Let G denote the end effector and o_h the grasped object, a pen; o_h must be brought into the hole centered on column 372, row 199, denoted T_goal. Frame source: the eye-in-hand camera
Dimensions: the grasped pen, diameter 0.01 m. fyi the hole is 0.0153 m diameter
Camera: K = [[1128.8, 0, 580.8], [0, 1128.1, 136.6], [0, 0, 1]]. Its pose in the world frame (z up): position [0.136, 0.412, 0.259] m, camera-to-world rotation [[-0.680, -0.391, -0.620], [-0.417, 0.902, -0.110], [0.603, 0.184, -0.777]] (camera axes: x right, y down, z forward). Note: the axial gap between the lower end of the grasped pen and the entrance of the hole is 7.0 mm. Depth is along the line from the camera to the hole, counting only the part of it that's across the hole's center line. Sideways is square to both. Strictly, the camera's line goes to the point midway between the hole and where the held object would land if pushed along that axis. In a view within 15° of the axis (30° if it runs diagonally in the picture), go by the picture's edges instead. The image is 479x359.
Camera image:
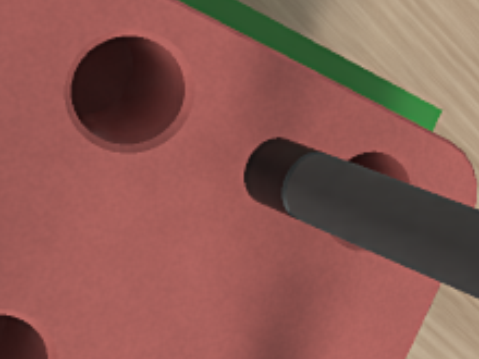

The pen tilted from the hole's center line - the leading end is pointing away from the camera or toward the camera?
Toward
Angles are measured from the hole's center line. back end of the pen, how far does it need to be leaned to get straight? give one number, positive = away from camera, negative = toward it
-12.4°
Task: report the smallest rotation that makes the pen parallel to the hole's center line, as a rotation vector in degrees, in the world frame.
[-3, 13, 0]
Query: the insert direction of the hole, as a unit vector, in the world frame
[0.00, 0.00, -1.00]
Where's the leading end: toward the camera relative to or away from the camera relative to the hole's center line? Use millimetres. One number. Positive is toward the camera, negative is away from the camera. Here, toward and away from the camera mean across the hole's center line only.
+21.4
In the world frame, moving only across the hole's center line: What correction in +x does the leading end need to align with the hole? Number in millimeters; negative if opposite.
-21.5
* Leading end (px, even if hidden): [270, 169]
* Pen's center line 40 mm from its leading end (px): [462, 246]
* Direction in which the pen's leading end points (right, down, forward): [-0.76, -0.22, 0.62]
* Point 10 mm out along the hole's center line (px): [402, 214]
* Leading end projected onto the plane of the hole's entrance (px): [251, 159]
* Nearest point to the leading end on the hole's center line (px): [392, 209]
